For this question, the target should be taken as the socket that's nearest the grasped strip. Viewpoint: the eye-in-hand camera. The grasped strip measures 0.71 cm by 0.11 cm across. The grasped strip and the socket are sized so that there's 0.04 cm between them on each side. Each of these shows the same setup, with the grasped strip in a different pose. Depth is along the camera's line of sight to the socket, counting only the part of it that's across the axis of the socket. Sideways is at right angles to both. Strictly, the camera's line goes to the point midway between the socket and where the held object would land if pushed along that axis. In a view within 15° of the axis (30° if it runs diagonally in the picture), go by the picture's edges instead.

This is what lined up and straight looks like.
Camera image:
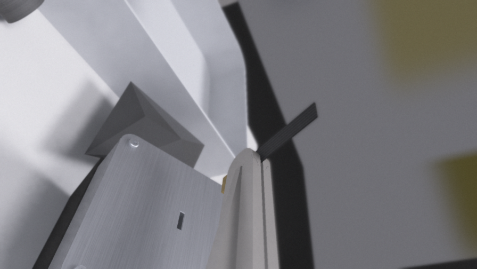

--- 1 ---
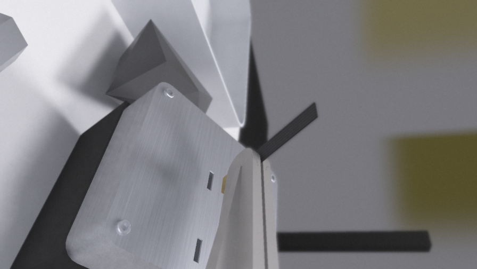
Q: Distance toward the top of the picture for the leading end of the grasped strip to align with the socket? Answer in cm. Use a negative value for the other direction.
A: +0.37
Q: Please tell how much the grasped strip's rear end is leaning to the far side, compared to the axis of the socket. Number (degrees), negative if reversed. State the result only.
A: -2
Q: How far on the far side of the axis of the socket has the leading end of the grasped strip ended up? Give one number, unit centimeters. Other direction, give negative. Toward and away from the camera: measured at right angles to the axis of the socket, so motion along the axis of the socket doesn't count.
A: -0.68
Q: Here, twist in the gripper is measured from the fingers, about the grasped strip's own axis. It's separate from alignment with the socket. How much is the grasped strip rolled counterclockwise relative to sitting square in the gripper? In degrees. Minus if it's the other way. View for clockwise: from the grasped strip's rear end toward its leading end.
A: 0
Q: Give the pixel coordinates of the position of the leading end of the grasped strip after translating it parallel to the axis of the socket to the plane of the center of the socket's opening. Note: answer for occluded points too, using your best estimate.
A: (204, 194)
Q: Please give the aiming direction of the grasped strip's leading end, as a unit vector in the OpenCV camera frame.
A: [-0.63, 0.57, 0.53]

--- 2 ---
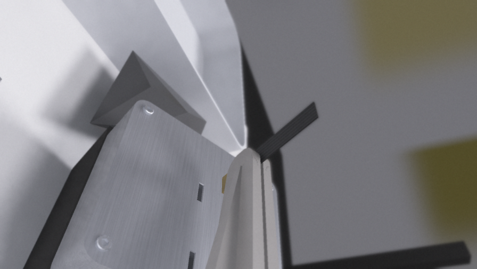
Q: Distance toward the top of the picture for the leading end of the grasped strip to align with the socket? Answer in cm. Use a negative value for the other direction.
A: +0.31
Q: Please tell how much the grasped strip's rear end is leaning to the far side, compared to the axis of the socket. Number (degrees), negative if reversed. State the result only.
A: -2
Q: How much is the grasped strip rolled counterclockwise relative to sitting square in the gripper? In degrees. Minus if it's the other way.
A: +5
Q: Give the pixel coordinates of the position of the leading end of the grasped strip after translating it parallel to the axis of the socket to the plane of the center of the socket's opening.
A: (204, 199)
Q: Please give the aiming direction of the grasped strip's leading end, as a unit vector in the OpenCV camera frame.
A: [-0.63, 0.57, 0.53]
